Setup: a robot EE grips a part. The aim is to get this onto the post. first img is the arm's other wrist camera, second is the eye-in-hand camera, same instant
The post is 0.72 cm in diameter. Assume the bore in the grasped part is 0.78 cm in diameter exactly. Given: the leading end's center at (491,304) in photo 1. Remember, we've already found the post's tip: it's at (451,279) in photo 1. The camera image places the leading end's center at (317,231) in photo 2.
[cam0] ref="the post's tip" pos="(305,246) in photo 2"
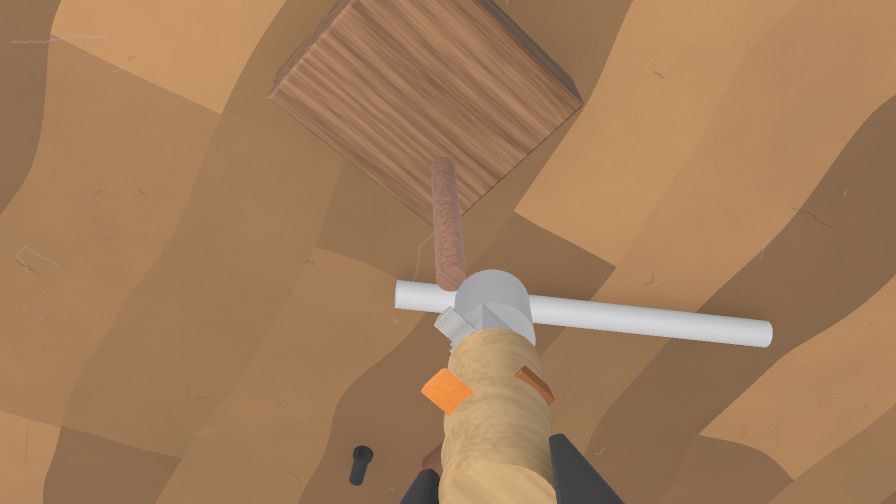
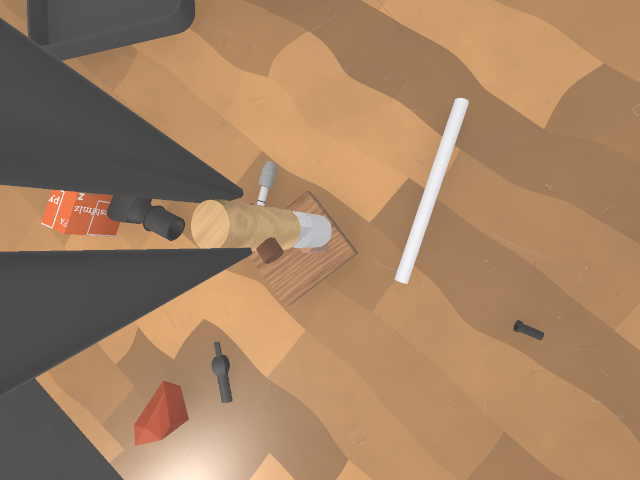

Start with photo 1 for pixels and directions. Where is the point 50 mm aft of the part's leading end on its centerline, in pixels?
(496,410)
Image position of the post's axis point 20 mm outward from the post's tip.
(455,333)
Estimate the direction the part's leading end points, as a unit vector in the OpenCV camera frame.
[0.03, -0.32, 0.95]
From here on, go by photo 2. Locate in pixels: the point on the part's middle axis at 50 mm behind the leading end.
(262,228)
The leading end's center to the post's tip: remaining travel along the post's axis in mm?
2.4 mm
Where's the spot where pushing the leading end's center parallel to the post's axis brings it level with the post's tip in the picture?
(318,231)
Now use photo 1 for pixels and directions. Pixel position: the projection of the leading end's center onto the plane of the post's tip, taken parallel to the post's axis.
(491,298)
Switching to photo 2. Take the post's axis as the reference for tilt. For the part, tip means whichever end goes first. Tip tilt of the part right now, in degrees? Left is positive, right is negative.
-15.4°
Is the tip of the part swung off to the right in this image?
Yes.
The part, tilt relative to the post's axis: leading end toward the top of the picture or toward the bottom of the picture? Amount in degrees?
up, 1.8 deg
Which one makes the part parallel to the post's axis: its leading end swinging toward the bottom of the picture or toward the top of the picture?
down
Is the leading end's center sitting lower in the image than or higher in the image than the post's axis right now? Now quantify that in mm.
higher, 8.6 mm
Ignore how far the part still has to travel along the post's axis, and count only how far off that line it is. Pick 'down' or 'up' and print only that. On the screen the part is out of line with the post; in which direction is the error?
up
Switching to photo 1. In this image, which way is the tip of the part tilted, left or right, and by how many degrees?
Right, 2.6 degrees
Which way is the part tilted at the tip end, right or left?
Right
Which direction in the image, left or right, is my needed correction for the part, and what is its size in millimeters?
Left, 9.0 mm
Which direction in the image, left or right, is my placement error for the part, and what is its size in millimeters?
Right, 9.0 mm
